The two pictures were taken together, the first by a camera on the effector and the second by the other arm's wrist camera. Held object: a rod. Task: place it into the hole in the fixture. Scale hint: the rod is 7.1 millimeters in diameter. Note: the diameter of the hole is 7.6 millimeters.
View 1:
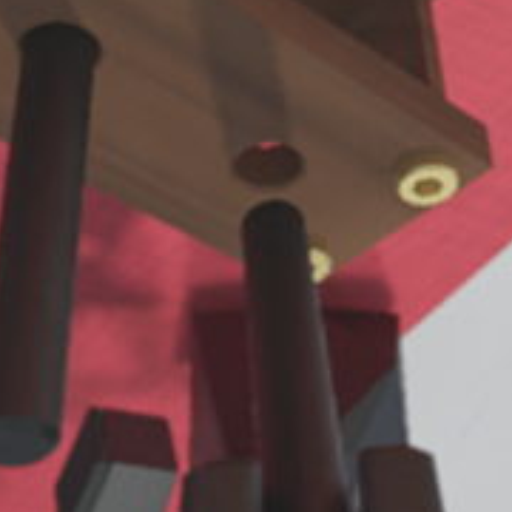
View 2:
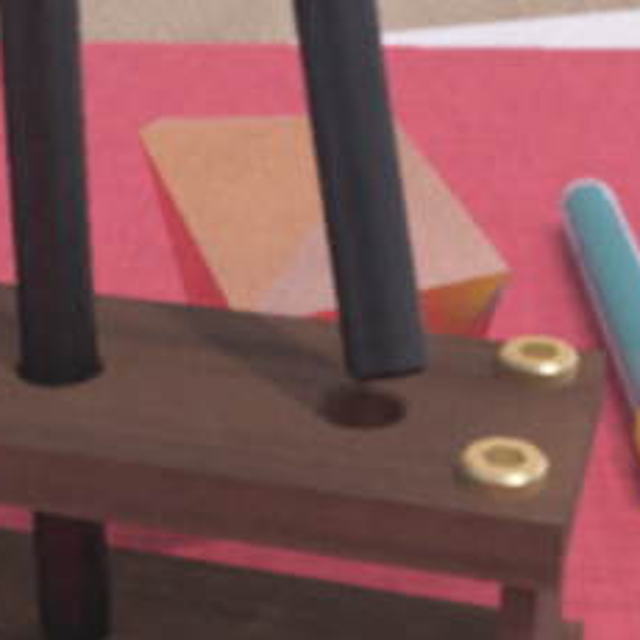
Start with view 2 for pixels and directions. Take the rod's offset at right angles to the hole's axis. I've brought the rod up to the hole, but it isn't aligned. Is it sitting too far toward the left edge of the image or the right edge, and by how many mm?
The right edge, 2.3 mm
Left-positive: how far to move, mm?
2.3 mm
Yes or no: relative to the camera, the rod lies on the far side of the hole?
No
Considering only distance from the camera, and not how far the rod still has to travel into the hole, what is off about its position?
It is too close to the camera
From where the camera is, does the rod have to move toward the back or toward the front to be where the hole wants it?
back
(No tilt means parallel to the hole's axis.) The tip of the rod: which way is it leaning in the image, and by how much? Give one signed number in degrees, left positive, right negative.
-9.3°
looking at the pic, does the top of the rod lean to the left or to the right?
left
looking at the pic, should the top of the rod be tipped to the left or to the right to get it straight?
right
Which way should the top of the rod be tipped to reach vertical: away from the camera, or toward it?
toward
